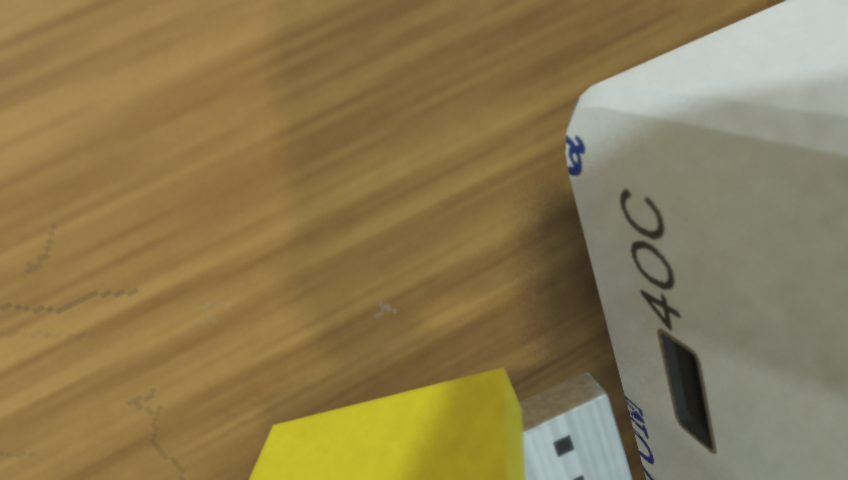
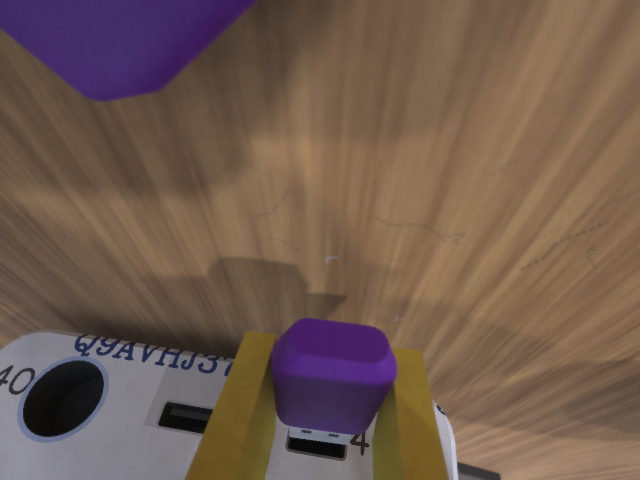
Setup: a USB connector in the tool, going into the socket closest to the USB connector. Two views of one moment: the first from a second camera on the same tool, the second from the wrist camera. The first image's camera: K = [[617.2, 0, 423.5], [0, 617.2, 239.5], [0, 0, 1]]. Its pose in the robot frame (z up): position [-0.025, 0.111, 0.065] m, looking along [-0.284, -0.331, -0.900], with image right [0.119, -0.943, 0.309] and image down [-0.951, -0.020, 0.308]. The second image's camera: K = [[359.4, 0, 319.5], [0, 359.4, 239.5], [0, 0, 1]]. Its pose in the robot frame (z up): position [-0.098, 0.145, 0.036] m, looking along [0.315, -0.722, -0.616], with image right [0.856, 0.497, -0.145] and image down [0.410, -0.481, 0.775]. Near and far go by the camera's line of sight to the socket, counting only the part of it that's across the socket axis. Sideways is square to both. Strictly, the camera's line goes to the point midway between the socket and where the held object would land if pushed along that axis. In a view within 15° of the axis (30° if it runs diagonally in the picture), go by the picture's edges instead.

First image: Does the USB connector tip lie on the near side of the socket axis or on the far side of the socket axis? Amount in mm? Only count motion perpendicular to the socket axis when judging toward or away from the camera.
far side, 1 mm

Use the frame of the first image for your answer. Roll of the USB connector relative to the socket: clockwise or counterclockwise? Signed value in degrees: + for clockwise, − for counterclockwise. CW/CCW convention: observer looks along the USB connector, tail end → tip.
-2

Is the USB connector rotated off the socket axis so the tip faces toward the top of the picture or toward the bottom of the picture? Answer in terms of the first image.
down

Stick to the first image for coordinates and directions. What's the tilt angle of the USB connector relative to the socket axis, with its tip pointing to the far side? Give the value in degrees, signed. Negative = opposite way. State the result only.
-3

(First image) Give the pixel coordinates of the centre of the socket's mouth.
(687, 391)

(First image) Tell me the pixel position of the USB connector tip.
(610, 427)

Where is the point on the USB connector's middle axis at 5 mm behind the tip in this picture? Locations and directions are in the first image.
(566, 448)

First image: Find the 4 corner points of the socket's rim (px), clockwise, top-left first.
(659, 330), (696, 355), (714, 451), (679, 422)

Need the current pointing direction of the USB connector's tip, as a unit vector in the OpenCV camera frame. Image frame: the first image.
[0.91, -0.39, 0.09]

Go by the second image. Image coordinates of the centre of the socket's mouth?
(317, 440)

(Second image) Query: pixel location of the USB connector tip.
(319, 429)

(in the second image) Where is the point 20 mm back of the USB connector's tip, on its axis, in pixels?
(326, 395)

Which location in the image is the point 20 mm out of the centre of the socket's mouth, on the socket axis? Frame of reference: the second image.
(322, 421)

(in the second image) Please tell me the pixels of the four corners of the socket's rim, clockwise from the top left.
(291, 423), (346, 432), (344, 458), (287, 448)

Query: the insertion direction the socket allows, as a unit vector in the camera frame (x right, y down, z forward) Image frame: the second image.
[-0.05, 0.62, 0.79]

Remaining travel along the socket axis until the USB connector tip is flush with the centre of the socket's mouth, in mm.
9 mm

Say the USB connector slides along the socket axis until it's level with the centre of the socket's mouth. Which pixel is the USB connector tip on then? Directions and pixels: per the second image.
(317, 437)

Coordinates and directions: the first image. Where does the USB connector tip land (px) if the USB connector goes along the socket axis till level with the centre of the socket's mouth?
(682, 388)
